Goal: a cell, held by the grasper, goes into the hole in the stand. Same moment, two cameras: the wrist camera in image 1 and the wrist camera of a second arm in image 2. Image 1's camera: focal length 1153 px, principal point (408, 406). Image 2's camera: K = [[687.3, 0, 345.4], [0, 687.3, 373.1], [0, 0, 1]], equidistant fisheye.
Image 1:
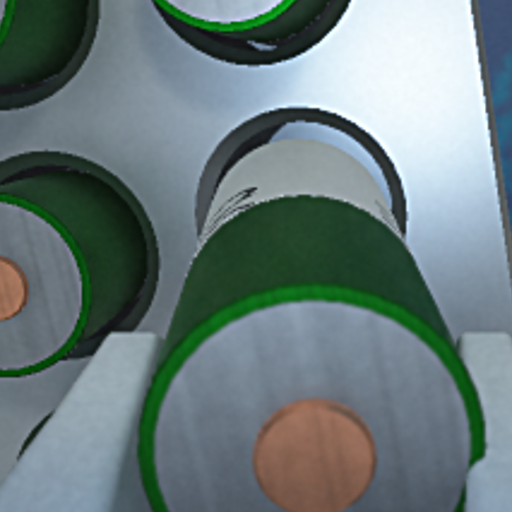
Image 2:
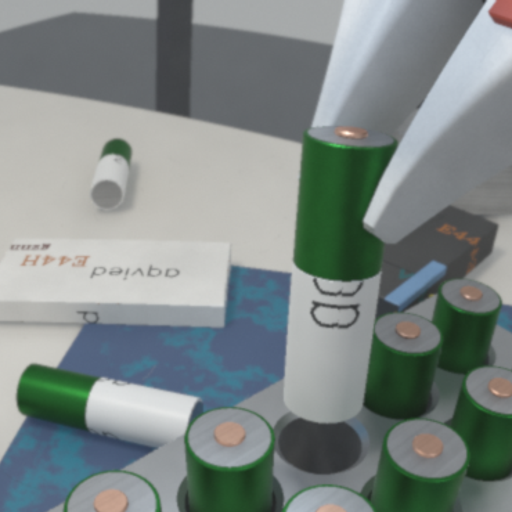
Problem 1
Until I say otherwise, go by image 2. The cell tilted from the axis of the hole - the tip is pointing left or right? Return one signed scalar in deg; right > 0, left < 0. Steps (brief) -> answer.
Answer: Tip at (323, 400)
50 mm back along its center line: (341, 220)
If it were straight, that would be at (343, 230)
The difference has a component of 3.2 px left
At about 4.46 px/mm, that's 3.2 / 4.46 = 0.7 mm
Its back end leans asin(0.7 / 50) = 1° that way, so its tip points right
So: 1

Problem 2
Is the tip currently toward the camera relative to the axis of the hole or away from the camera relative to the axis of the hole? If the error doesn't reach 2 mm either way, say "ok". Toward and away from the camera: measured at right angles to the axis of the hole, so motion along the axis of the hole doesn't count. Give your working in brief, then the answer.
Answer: Tip at (323, 400), hole at (320, 438)
Gap along the axis ≈ 13.3 mm
Pushed straight in, it lands at (318, 436)
Its miss has a component of 2.1 px away from the camera
Scale that way ≈ 2.54 px/mm
Offset = 2.1 / 2.54 = 0.8 mm
So: ok

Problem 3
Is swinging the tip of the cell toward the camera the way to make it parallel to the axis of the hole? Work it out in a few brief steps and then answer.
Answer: Tip at (323, 400)
50 mm back along its center line: (341, 220)
If it were straight, that would be at (343, 230)
The difference has a component of 12.0 px away from the camera
At about 1.99 px/mm, that's 12.0 / 1.99 = 6.0 mm
Its back end leans asin(6.0 / 50) = 7° that way, so its tip points toward the camera
So: No
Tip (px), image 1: (300, 229)
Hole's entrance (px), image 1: (301, 216)
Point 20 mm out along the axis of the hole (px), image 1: (285, 236)
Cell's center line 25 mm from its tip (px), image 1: (303, 279)
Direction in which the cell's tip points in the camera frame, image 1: [-0.10, -0.34, 0.94]
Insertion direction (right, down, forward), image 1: [0.00, -0.27, 0.96]
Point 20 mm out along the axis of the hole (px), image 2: (327, 383)
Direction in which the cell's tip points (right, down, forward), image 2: [-0.10, 0.84, 0.53]
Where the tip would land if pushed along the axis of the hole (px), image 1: (309, 216)

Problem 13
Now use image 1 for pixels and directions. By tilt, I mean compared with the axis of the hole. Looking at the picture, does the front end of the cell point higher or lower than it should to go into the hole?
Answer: higher

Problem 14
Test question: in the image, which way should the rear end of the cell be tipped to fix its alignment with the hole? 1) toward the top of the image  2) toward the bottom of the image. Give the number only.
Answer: 1
